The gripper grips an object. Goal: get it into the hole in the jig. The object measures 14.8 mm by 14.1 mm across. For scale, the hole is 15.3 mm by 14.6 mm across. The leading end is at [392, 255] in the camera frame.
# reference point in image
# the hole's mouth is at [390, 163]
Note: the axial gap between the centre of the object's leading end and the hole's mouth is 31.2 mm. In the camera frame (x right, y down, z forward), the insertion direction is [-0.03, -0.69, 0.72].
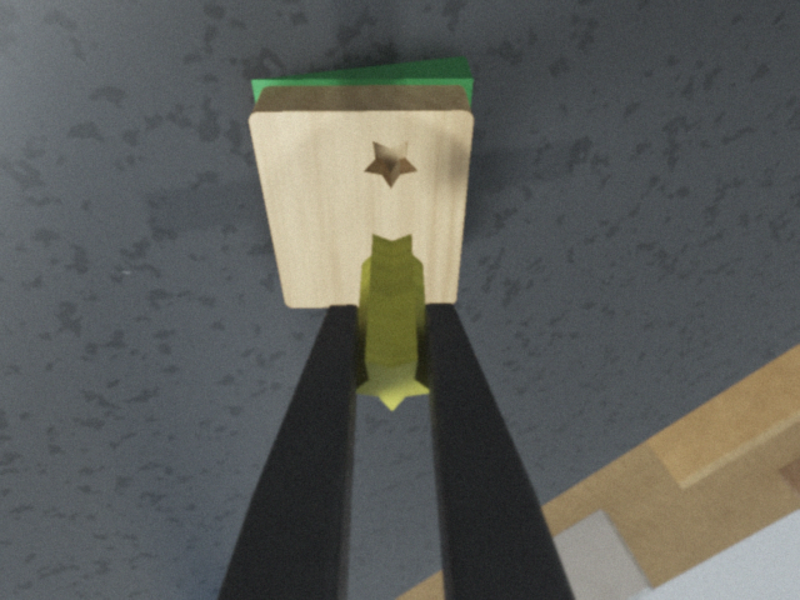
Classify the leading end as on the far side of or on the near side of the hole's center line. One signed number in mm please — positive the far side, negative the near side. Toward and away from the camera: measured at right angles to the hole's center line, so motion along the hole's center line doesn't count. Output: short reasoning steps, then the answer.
Leading end at [392, 255], hole at [390, 163]
Gap along the axis ≈ 31.2 mm
Pushed straight in, it lands at [391, 186]
Its miss has a component of 22.9 px to the far side
Scale that way ≈ 3.26 px/mm
Offset = 22.9 / 3.26 = 7.0 mm
Answer: 7.0

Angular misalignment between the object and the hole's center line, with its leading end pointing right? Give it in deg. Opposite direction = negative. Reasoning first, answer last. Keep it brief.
Leading end at [392, 255]
30 mm back along its center line: [391, 346]
If it were straight, that would be at [394, 349]
The difference has a component of 2.2 px left
At about 5.09 px/mm, that's 2.2 / 5.09 = 0.4 mm
Its back end leans asin(0.4 / 30) = 1° that way, so its leading end points right
Answer: 1
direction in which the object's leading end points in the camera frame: [-0.01, -0.67, 0.74]
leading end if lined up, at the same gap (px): [391, 231]
